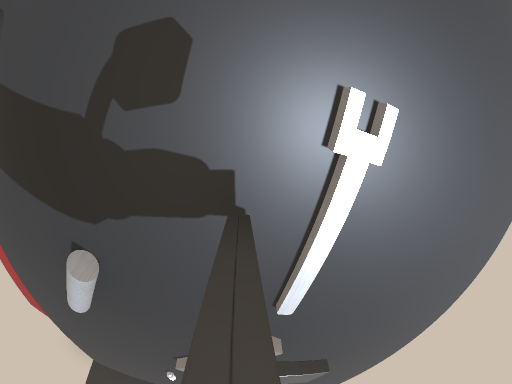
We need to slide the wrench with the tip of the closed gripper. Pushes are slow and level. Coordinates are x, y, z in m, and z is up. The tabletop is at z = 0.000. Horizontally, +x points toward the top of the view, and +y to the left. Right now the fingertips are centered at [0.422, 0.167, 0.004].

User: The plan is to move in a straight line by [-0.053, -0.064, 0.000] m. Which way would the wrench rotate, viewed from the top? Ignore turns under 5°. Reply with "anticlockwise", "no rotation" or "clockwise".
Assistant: anticlockwise
